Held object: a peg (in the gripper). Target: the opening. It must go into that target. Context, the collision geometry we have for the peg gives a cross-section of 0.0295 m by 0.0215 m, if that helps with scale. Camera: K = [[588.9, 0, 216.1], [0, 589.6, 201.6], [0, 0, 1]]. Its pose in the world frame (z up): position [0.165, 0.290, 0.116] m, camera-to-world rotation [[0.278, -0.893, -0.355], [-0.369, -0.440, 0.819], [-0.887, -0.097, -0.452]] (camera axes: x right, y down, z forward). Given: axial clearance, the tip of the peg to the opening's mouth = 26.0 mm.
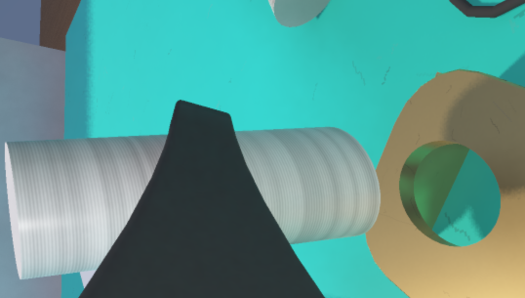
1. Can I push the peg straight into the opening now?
Not yet. Swing the peg's tail end 11.1 deg toward the top of the picture and 3.9 deg toward the viewer, pivoting on its leading end. Shift the peg 1 mm toward the top of the picture and 5 mm toward the viewer. Then slide it straight in.
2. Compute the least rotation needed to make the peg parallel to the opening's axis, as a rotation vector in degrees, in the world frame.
[0, 12, 0]
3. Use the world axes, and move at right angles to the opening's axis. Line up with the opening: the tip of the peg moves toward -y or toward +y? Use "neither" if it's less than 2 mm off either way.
-y
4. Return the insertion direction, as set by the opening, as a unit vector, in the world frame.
[0.00, 0.00, -1.00]
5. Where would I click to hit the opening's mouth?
[445, 192]
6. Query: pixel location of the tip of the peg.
[337, 180]
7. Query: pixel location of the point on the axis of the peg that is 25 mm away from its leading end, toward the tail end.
[229, 189]
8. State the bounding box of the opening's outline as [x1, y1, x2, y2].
[399, 141, 500, 246]
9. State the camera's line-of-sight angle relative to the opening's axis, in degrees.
42.2
